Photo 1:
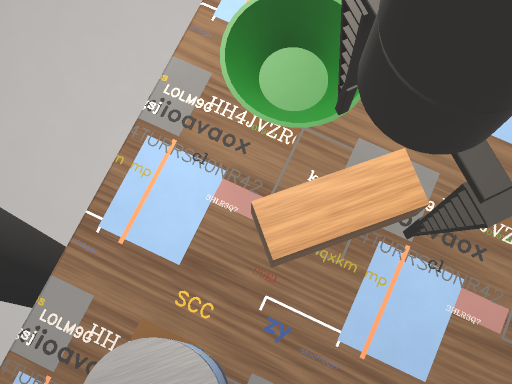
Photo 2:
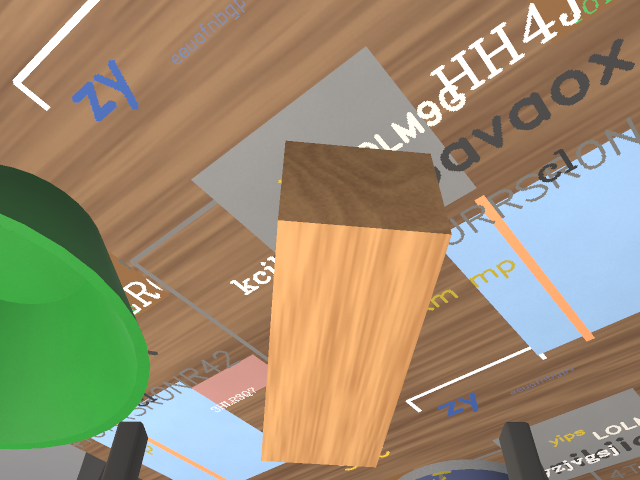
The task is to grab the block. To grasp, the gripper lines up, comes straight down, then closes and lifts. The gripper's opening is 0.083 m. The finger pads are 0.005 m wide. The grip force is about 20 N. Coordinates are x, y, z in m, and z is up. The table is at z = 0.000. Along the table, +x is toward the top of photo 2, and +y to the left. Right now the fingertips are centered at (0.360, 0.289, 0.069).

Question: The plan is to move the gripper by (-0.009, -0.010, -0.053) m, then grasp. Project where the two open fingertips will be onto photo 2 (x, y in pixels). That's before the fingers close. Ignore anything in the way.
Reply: (221, 293) and (486, 293)

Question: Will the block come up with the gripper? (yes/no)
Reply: yes

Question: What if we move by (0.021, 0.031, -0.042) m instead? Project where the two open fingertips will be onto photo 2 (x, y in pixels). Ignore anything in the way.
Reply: (52, 242) and (363, 242)

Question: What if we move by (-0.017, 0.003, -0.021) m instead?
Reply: (166, 394) and (461, 395)

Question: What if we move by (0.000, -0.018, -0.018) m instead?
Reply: (232, 367) and (555, 367)

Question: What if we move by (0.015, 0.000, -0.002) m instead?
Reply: (134, 383) and (512, 384)
